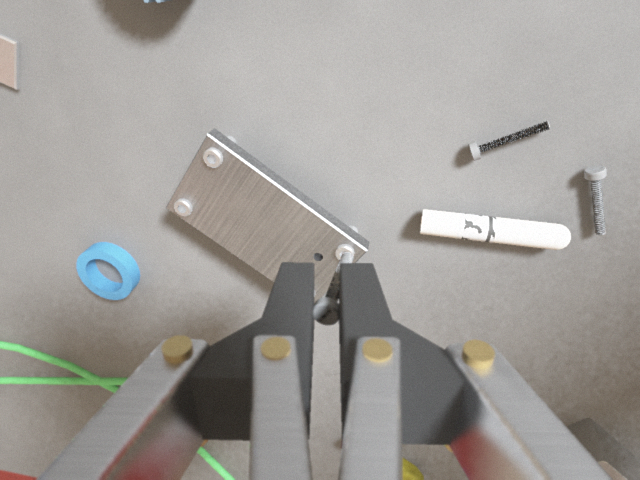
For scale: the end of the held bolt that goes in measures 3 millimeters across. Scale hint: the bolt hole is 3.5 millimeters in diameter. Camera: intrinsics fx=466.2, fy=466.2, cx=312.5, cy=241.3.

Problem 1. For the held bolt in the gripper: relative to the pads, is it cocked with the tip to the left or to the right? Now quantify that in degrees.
13° right
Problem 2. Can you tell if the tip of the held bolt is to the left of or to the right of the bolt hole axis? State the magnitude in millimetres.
7.9 mm right
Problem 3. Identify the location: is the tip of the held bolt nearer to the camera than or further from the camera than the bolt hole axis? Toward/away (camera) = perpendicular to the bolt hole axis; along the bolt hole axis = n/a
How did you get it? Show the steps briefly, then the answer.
Tip at (347, 256), bolt hole at (318, 257)
Gap along the axis ≈ 40.2 mm
Pushed straight in, it lands at (367, 187)
Its miss has a component of 81.0 px nearer to the camera
Scale that way ≈ 2.61 px/mm
Offset = 81.0 / 2.61 = 31.0 mm
Answer: Nearer
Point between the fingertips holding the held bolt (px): (326, 291)
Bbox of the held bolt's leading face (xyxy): [341, 251, 353, 261]
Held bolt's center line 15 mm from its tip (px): (333, 293)
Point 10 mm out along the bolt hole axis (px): (311, 273)
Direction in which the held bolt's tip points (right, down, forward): [0.26, -0.50, 0.83]
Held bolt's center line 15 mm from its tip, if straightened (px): (336, 294)
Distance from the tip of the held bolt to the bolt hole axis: 32.1 mm
